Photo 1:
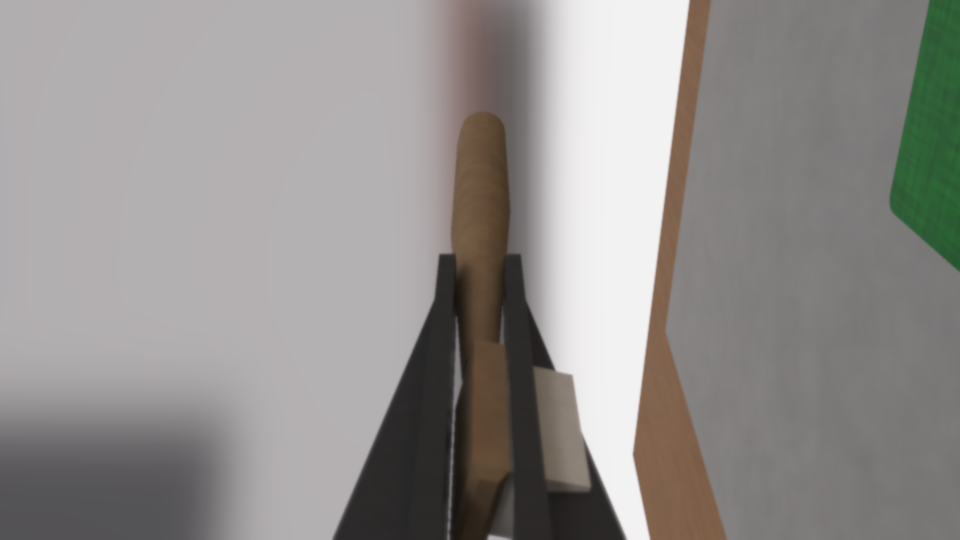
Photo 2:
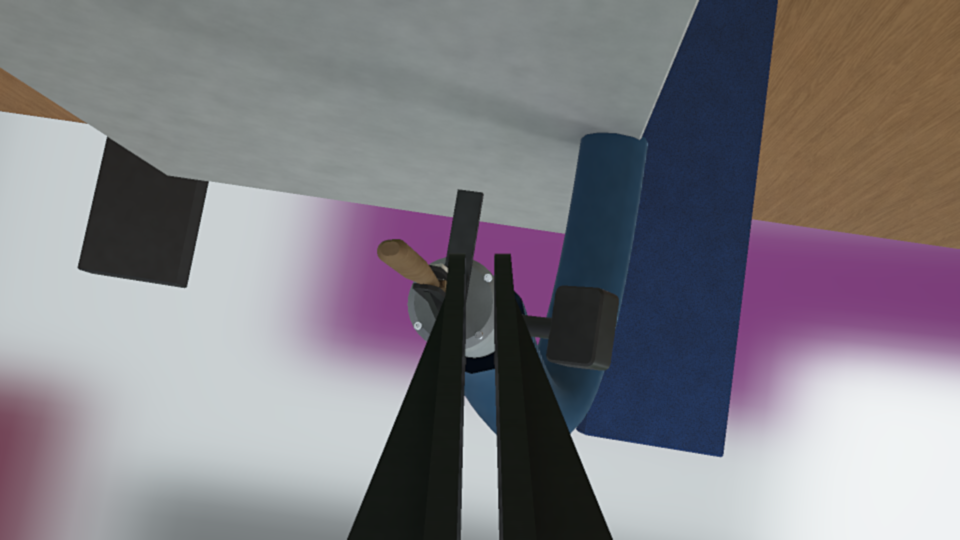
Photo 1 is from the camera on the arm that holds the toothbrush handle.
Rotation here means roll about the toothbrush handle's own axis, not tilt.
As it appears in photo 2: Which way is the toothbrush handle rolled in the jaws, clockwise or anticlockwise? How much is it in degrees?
13° anticlockwise

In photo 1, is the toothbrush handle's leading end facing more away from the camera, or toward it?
Away
